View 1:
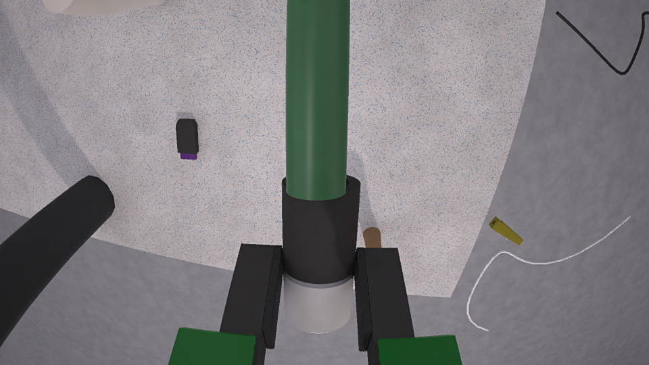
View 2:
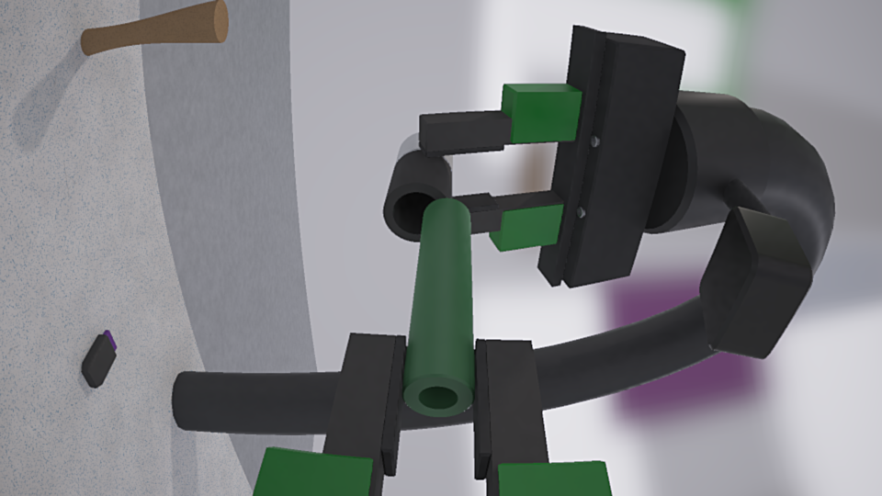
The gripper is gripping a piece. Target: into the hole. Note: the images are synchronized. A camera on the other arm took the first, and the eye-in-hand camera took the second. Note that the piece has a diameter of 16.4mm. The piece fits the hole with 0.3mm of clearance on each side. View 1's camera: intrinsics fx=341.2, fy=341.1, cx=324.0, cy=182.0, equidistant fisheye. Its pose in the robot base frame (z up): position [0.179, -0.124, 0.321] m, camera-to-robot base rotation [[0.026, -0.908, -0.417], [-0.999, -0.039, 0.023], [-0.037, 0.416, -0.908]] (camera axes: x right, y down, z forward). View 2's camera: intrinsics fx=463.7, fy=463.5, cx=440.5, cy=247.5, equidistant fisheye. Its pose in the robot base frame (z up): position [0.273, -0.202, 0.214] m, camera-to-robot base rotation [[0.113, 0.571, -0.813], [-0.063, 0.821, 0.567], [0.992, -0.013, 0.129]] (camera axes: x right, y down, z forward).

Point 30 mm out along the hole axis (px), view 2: (409, 265)
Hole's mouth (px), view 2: (417, 213)
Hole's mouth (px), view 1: (321, 181)
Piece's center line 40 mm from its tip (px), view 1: (317, 41)
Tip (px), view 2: (446, 218)
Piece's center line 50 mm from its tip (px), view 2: (442, 320)
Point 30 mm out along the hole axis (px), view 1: (324, 81)
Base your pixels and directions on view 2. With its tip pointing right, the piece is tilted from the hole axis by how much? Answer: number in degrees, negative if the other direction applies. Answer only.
0
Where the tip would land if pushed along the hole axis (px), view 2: (446, 218)
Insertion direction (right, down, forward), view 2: [0.03, -0.57, 0.82]
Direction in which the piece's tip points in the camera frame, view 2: [0.04, -0.58, 0.81]
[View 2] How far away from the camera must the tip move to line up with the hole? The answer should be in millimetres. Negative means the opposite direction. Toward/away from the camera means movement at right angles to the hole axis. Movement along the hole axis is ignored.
-0.7
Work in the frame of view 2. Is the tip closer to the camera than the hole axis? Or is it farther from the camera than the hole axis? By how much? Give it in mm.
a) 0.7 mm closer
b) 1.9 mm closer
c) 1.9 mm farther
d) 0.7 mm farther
d
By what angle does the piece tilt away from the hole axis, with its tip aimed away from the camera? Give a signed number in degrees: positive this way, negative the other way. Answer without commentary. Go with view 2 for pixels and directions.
-1
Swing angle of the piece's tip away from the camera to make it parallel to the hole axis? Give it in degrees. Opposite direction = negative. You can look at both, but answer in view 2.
+1
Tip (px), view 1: (316, 190)
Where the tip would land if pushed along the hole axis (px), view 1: (316, 191)
